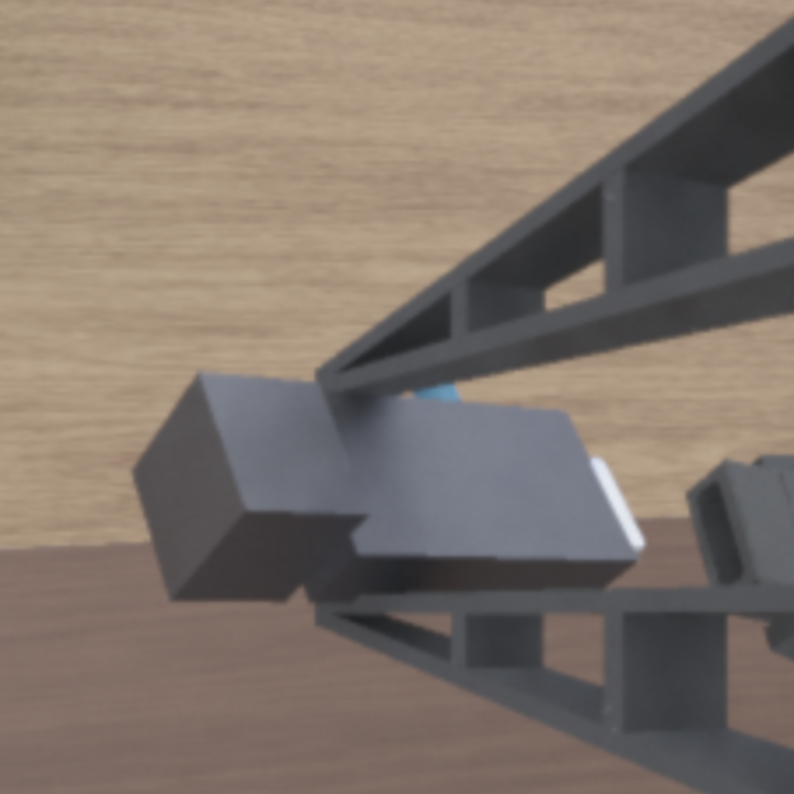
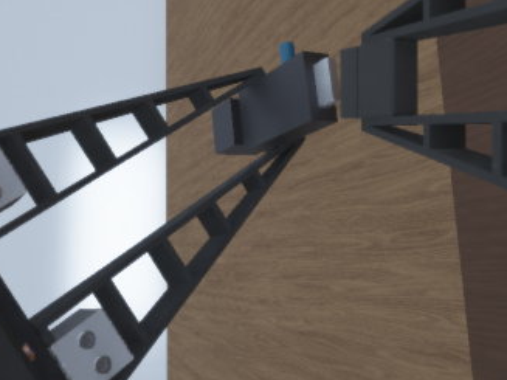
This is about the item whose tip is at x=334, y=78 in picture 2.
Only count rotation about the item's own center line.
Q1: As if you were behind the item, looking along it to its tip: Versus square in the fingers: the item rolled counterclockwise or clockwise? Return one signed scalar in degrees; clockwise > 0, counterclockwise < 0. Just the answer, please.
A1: -31
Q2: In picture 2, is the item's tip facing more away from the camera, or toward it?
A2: toward
